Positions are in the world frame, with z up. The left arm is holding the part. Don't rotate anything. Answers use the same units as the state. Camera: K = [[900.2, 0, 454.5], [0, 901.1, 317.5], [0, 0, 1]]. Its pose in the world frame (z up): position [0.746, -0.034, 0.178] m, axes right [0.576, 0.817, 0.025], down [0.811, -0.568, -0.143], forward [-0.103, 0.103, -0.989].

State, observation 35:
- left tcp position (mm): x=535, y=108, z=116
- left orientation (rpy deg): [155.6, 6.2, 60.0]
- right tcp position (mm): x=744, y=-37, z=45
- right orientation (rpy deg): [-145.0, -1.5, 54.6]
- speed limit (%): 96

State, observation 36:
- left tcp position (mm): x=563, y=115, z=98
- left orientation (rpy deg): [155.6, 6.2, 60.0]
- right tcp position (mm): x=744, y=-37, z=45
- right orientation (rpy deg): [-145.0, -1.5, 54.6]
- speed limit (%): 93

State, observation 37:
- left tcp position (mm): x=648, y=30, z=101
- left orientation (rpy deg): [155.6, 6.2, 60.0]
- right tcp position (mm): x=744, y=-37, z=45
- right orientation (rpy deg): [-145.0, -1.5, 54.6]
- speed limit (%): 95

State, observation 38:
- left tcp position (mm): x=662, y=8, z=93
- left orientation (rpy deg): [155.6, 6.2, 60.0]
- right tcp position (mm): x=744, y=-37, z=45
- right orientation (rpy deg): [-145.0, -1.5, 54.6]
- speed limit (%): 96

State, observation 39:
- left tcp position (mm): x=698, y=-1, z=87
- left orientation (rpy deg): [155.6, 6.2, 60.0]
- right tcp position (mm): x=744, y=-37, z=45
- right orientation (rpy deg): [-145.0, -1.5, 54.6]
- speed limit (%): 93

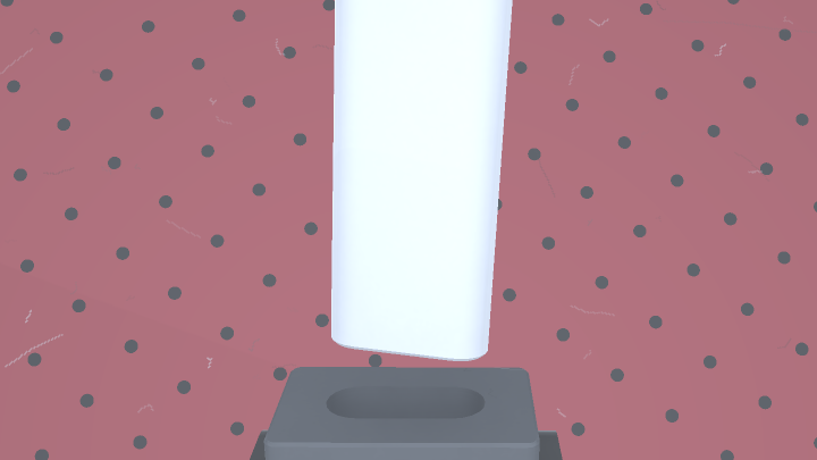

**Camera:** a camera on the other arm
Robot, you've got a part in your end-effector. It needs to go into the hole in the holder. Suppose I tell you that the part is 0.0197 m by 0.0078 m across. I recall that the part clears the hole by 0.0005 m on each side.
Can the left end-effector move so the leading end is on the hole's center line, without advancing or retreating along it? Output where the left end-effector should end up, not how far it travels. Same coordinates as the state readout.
x=696, y=-1, z=84

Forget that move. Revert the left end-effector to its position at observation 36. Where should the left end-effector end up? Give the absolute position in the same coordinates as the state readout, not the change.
x=563, y=115, z=98
